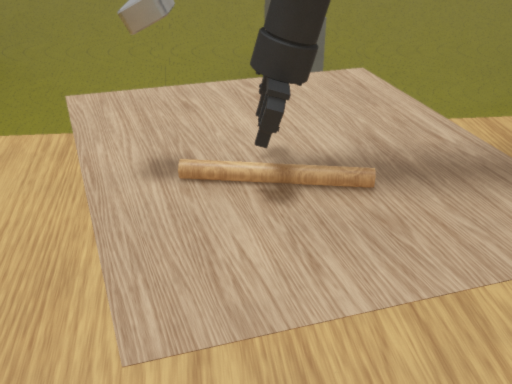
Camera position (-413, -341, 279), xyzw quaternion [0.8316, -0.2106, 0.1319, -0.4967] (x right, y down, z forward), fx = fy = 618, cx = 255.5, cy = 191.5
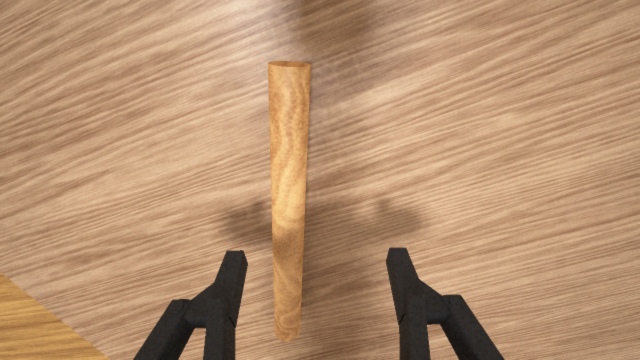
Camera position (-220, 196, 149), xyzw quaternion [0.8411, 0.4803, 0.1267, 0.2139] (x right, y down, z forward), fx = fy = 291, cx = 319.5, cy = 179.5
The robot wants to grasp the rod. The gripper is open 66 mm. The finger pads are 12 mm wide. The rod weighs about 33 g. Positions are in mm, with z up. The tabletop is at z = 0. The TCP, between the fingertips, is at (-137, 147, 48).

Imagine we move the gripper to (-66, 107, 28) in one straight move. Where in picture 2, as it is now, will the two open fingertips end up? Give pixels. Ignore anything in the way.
(270, 328) and (370, 326)

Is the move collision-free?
Yes
